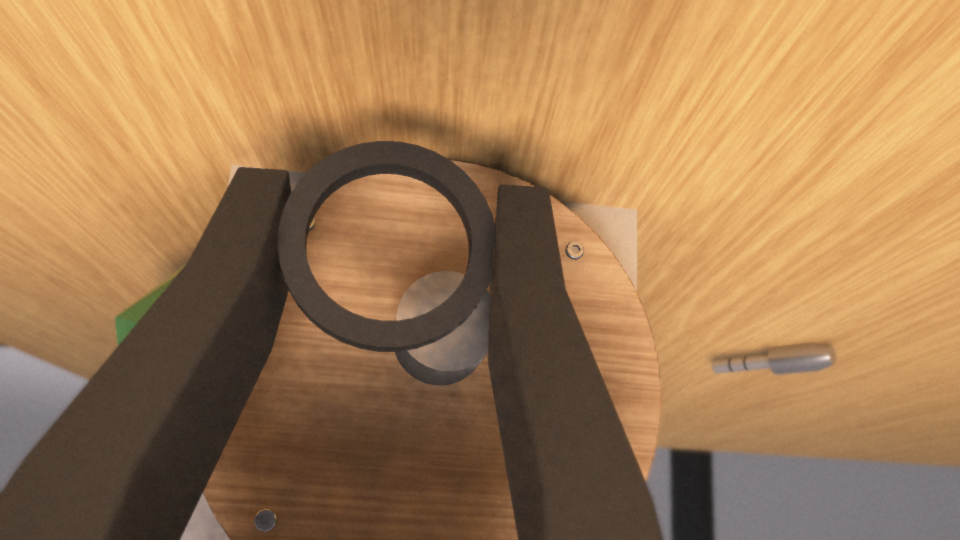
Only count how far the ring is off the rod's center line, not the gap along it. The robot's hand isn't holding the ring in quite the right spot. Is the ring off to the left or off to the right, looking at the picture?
It's off to the left.
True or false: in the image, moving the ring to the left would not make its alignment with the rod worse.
False
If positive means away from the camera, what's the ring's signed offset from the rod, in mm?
+6.2 mm
